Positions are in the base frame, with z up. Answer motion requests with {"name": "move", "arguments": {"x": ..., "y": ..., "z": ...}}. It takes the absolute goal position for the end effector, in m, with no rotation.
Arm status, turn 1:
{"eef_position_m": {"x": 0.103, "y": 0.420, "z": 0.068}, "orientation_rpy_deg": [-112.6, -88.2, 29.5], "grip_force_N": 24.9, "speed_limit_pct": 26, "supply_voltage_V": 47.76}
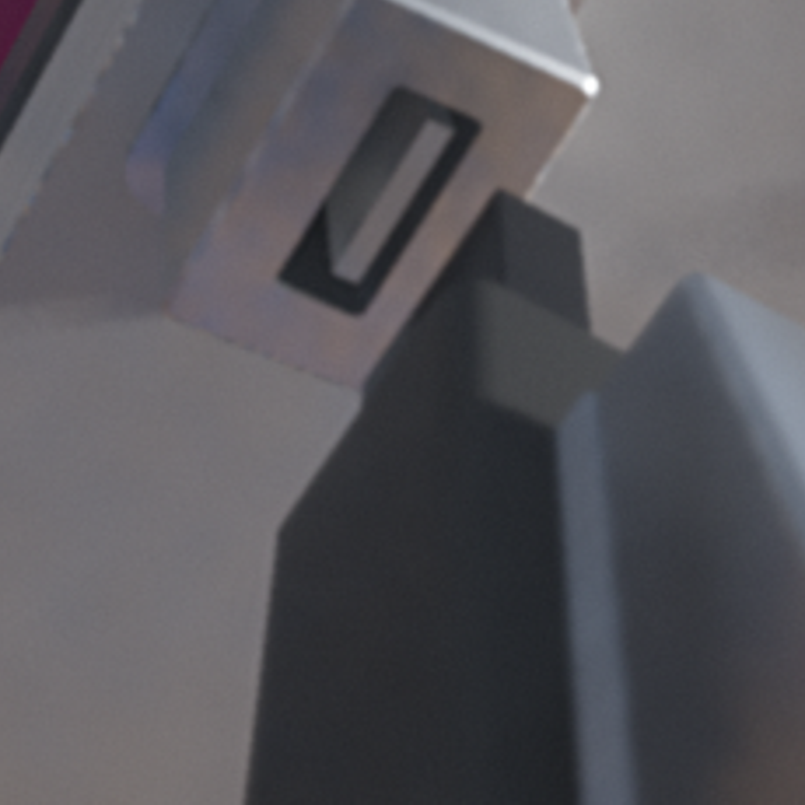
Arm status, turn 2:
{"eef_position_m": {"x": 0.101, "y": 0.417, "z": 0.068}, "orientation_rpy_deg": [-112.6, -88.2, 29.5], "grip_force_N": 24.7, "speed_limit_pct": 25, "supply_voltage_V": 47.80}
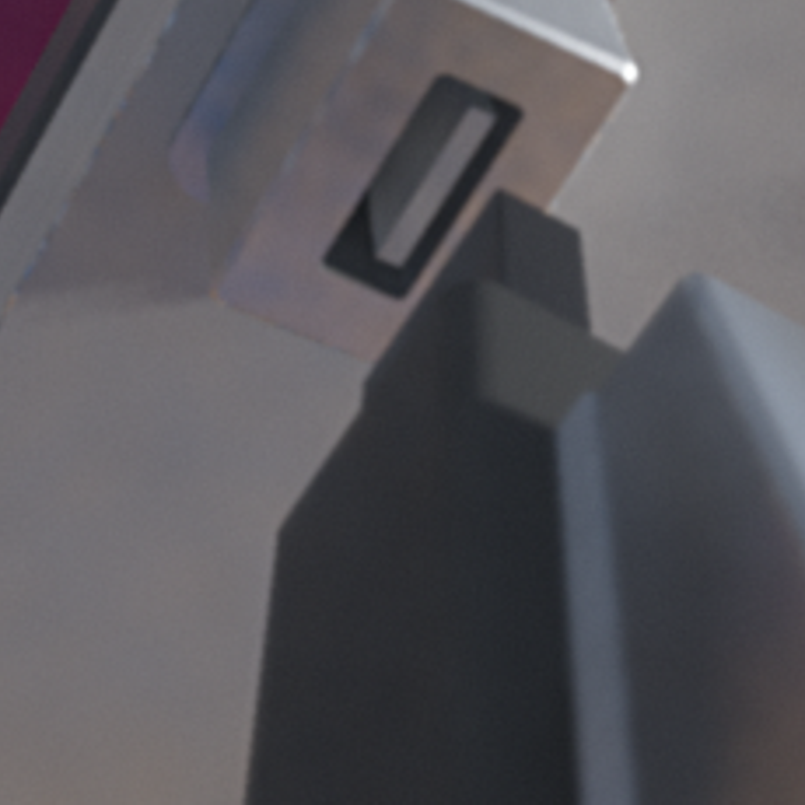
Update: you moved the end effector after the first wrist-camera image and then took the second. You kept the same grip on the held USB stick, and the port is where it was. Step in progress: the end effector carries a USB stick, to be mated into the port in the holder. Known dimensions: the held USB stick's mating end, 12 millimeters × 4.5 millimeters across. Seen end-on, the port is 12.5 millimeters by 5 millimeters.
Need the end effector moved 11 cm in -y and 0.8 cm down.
{"name": "move", "arguments": {"x": 0.101, "y": 0.307, "z": 0.060}}
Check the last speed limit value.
25%
